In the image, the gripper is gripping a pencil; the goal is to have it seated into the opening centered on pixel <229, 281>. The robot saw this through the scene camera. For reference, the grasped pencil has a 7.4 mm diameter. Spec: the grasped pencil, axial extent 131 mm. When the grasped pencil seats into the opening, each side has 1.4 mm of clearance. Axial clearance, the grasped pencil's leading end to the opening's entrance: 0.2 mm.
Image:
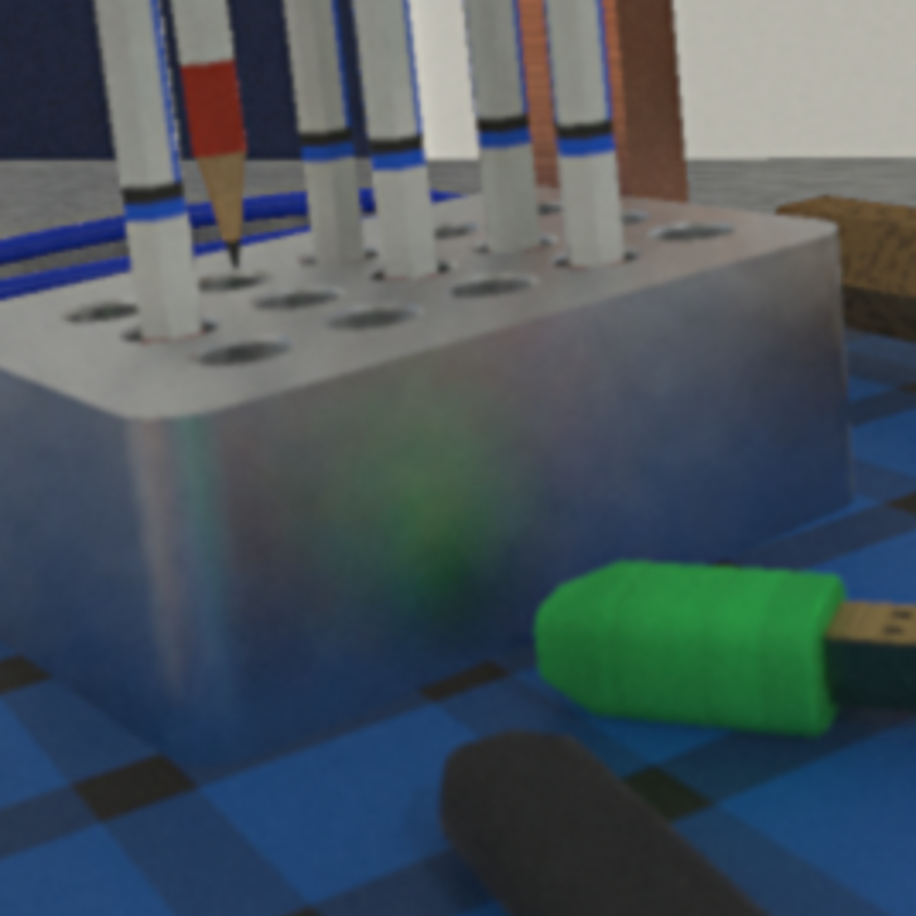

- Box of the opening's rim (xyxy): [187, 271, 270, 291]
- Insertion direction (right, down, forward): [0.09, 0.98, 0.18]
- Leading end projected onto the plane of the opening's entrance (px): (236, 269)
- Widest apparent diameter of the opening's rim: 84 px
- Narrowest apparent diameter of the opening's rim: 17 px
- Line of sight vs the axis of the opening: 78°
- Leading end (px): (236, 267)

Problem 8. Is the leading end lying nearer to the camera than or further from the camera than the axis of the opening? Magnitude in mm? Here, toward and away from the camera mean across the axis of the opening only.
Further, 7.1 mm

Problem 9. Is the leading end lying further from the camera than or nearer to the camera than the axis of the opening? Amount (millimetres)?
Further, 7.1 mm
